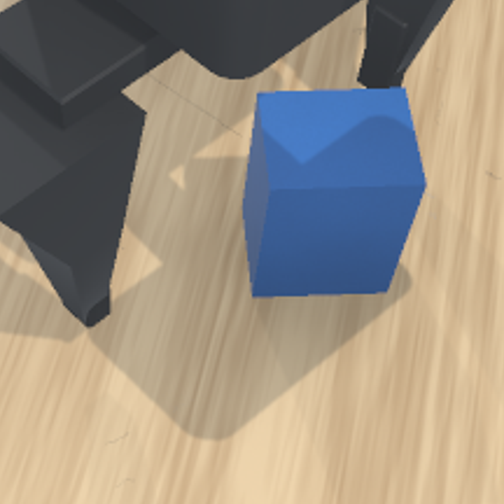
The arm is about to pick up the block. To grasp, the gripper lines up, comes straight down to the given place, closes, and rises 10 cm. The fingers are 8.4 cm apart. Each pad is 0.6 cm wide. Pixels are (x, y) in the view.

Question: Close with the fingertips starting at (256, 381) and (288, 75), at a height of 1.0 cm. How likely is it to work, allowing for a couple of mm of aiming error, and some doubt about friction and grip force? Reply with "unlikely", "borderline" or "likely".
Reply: likely
